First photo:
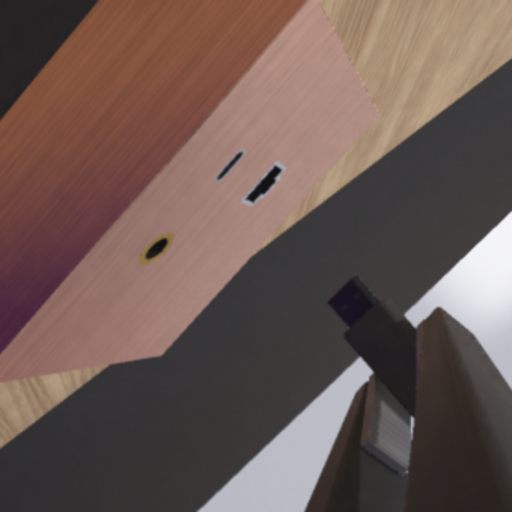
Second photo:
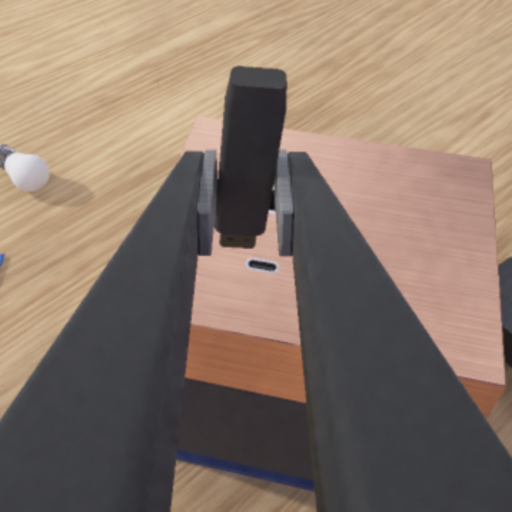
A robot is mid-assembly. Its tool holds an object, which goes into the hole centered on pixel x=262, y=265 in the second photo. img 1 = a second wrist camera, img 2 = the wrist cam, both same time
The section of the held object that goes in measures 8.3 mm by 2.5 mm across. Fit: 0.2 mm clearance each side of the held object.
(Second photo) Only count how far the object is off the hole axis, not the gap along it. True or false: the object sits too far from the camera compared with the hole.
False
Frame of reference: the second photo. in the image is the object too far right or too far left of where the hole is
too far left
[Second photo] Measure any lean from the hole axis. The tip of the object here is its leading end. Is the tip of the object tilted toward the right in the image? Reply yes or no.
no
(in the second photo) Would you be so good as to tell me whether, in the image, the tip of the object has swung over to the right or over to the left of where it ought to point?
It has swung 5° over to the left.
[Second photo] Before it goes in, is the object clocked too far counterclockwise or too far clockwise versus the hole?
counterclockwise
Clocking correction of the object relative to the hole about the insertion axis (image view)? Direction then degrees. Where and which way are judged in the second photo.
CW 12 deg
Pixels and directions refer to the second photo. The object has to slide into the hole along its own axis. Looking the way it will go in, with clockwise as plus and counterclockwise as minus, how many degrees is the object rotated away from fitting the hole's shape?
-12°
